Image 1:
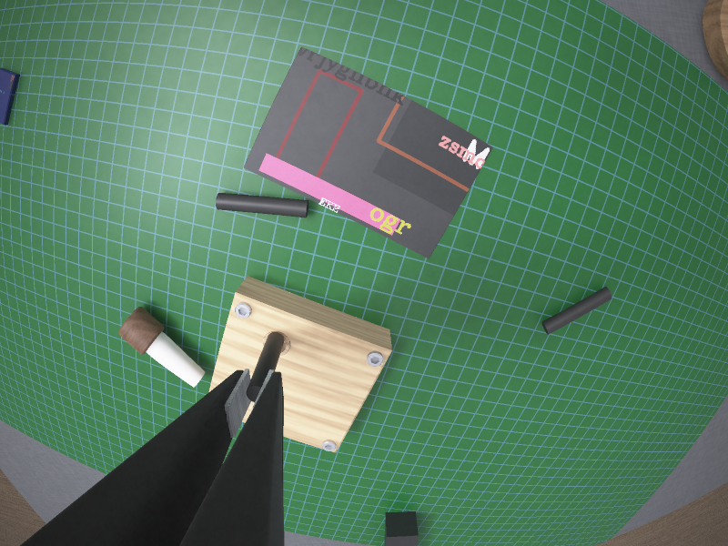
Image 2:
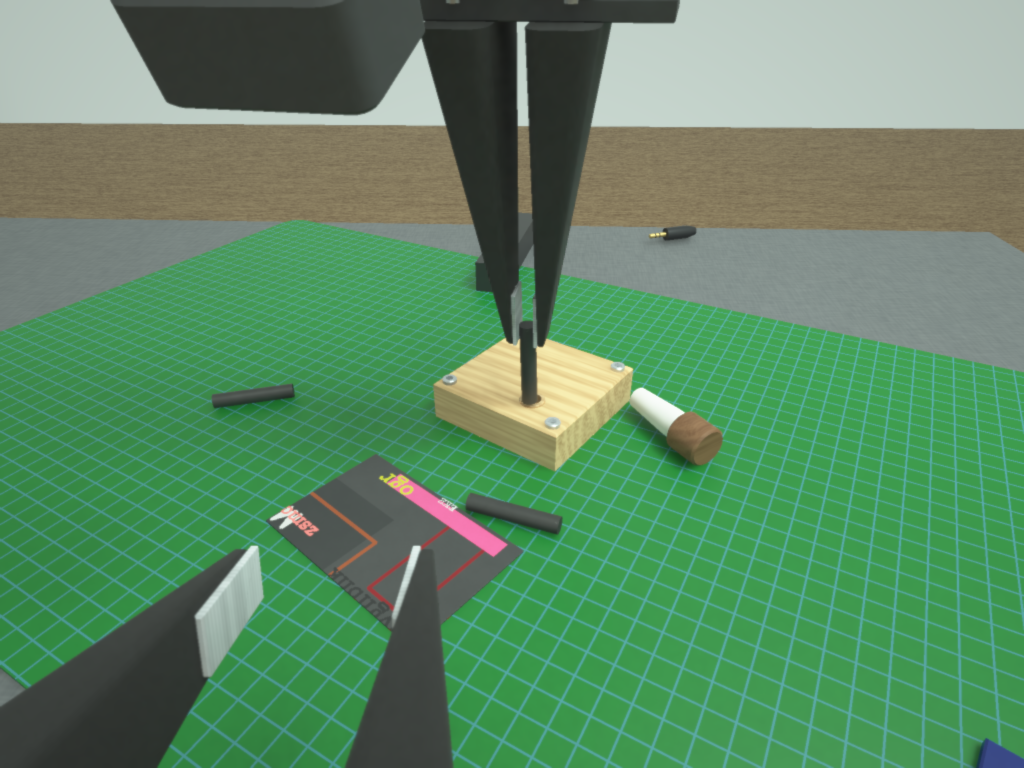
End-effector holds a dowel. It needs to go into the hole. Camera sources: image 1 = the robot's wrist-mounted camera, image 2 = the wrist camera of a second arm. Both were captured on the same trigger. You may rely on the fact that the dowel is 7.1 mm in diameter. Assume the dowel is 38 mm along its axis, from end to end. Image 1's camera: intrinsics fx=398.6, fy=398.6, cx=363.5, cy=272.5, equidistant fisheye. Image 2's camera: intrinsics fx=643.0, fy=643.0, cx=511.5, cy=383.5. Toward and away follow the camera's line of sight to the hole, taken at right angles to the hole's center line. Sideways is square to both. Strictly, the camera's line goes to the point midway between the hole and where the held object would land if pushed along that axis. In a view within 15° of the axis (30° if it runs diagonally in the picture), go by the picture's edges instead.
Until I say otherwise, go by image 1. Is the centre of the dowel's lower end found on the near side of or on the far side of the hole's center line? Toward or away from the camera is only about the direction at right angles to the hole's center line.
Near side
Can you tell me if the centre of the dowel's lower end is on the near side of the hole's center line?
Yes
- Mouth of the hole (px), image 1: (276, 344)
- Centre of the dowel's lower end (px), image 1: (275, 339)
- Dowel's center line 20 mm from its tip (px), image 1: (266, 366)
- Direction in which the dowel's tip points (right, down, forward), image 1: [-0.03, -0.33, 0.94]
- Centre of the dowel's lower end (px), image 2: (529, 399)
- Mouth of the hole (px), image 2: (532, 398)
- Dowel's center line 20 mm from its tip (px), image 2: (528, 361)
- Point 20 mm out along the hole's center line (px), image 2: (532, 359)
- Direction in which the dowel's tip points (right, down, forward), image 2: [0.04, 0.83, 0.56]
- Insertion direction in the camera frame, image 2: [0.01, 0.84, 0.54]
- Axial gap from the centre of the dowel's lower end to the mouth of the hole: 1.4 mm
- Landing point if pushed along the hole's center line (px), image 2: (529, 402)
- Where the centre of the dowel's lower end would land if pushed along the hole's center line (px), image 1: (276, 337)
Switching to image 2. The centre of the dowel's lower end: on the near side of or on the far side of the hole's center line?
Near side
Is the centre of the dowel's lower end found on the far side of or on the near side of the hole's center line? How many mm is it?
Near side, 3.2 mm
